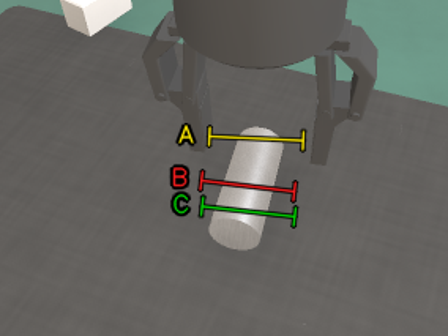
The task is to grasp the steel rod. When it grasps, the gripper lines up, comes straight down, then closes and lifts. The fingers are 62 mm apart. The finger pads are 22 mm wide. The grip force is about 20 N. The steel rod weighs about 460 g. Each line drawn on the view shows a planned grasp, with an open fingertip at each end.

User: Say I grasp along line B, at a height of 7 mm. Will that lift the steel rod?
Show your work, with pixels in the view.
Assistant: Open fingertips: (201, 180) and (294, 191)
Way in: clear.
The fingers overlap it by 25 mm from their tips.
Width at the pads: 30 mm
Once gripped, the pads press on it head-on.
Weight: about 460 g
Center of mass: (248, 186), 8 mm horizontally from the middle of where it's gripped
The pads can hold that.
Answer: Yes.
